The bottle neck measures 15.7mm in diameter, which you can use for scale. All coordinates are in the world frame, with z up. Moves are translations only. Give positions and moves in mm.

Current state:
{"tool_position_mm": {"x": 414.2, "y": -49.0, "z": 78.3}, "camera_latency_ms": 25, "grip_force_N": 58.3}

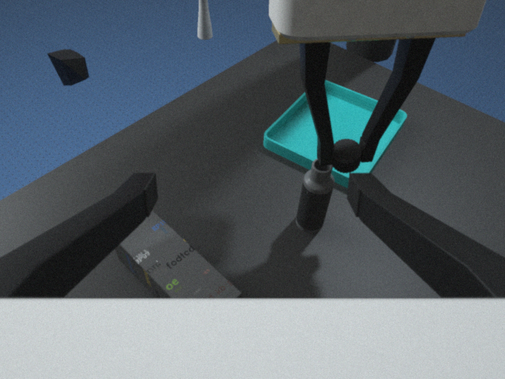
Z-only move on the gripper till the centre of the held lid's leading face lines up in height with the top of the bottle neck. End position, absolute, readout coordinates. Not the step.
{"x": 414.2, "y": -49.0, "z": 73.9}

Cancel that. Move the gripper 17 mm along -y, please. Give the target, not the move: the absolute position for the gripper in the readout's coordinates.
{"x": 414.2, "y": -66.0, "z": 78.3}
